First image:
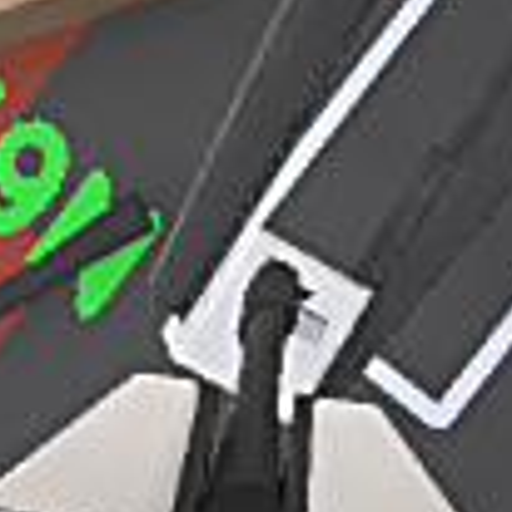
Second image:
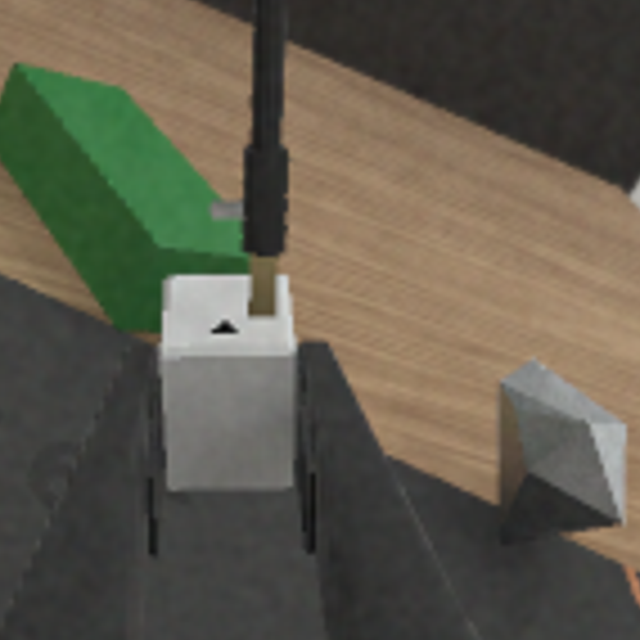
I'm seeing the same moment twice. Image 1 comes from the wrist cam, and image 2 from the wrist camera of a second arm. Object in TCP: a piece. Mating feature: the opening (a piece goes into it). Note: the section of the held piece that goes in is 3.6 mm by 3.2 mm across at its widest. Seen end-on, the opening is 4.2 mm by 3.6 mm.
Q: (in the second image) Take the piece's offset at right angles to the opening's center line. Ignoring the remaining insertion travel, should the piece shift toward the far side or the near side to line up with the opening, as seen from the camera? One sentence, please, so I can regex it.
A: It should shift toward the far side.
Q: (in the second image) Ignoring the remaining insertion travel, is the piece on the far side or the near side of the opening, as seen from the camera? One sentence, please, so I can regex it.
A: It is on the near side.
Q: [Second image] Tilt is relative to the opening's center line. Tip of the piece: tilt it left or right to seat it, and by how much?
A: Right by 2°
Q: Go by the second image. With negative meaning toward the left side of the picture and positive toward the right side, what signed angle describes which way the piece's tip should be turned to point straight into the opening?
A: +2°
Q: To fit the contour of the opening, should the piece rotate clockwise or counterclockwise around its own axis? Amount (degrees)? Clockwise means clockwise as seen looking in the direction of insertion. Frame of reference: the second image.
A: Unclear from this view: somewhere between 10° clockwise and 31° counterclockwise. I'd look again from closer, or from another side.
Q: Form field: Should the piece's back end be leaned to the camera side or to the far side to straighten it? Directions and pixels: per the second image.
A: The back end should be leaned 17° to the camera side.
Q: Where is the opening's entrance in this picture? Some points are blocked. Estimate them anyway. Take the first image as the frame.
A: [298, 294]
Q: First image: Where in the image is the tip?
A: [275, 265]
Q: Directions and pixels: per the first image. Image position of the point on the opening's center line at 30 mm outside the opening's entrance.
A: [341, 327]
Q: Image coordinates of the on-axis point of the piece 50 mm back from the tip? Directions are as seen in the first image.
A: [250, 440]
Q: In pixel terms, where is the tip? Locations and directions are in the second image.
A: [262, 315]
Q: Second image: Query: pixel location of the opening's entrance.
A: [224, 328]
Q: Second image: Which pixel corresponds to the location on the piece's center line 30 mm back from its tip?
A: [268, 80]
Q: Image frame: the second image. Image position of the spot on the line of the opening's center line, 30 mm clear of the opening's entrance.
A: [219, 117]
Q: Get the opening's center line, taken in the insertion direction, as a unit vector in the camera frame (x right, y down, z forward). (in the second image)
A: [0.02, 0.84, 0.54]
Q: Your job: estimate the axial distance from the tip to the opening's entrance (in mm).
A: 3 mm
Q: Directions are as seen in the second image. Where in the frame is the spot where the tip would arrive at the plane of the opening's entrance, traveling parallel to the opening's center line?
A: [262, 335]
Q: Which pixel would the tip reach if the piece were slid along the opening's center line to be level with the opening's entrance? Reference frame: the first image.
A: [272, 263]
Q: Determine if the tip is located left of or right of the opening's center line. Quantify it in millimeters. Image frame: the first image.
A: Left, 3 mm
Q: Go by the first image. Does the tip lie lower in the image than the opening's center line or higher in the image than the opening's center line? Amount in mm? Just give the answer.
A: Higher, 4 mm
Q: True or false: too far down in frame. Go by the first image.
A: False
